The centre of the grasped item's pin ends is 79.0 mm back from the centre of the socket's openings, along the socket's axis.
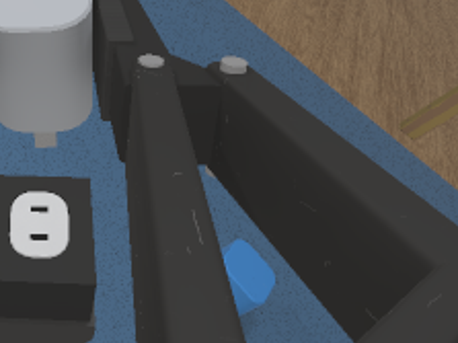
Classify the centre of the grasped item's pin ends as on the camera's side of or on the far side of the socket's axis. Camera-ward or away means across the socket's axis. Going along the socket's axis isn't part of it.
Camera's side

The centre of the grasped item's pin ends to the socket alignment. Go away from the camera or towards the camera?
Away

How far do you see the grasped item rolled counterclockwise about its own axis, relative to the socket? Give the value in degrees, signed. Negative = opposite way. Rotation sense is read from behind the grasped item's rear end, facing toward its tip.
0

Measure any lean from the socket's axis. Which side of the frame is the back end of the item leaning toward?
Left
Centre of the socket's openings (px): (39, 222)
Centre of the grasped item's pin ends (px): (46, 129)
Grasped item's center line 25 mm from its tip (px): (41, 72)
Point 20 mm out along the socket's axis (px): (40, 195)
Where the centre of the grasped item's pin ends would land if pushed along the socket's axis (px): (41, 256)
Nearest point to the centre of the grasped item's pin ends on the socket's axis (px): (43, 93)
